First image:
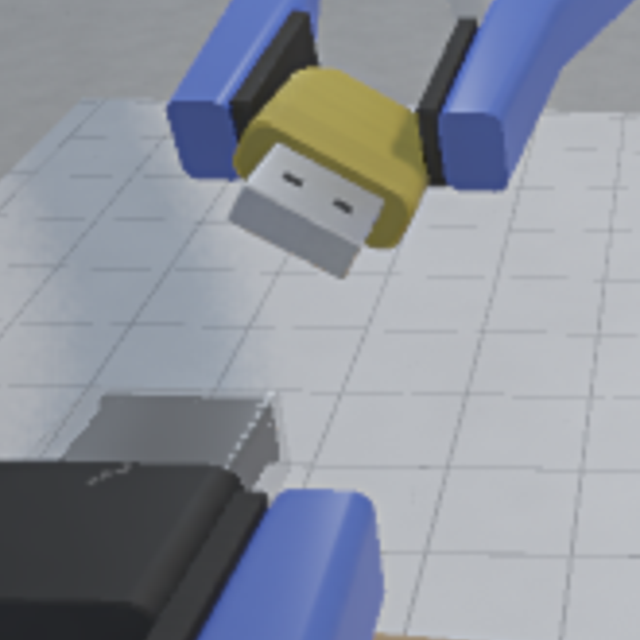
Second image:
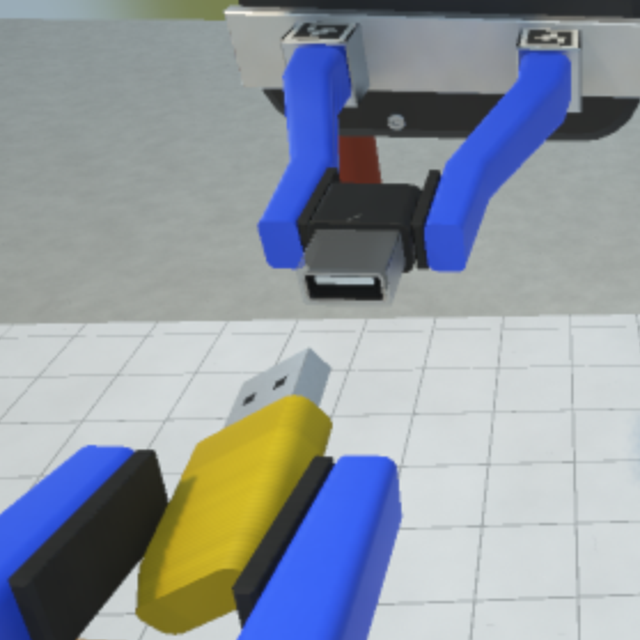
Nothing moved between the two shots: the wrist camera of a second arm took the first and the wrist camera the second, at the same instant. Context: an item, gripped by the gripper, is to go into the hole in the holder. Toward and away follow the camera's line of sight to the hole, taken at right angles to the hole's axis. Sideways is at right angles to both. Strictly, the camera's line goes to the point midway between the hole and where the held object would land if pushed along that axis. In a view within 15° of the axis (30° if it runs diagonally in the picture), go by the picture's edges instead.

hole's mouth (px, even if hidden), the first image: x=189, y=429
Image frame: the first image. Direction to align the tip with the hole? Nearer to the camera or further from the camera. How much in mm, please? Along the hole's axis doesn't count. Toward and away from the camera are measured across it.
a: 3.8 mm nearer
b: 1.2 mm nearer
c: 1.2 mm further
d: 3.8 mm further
d
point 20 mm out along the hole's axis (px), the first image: x=268, y=318
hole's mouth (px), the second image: x=344, y=287
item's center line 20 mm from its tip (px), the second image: x=246, y=481
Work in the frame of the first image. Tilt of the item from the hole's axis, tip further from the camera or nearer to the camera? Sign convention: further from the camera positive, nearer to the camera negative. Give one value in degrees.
-2
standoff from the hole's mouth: 29.0 mm
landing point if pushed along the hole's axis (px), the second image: x=337, y=264
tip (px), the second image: x=287, y=375
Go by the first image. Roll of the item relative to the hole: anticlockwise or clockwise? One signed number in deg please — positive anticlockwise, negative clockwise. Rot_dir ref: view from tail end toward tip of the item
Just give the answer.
31
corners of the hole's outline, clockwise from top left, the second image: x=304, y=274, x=379, y=276, x=383, y=300, x=310, y=299
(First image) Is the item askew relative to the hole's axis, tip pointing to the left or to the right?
right
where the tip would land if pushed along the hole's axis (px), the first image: x=183, y=377
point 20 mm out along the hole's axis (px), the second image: x=313, y=361
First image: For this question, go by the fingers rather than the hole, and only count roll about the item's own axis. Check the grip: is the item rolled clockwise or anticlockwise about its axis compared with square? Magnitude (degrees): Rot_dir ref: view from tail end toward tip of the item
anticlockwise, 31°
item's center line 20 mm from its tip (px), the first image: x=340, y=162
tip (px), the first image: x=294, y=233
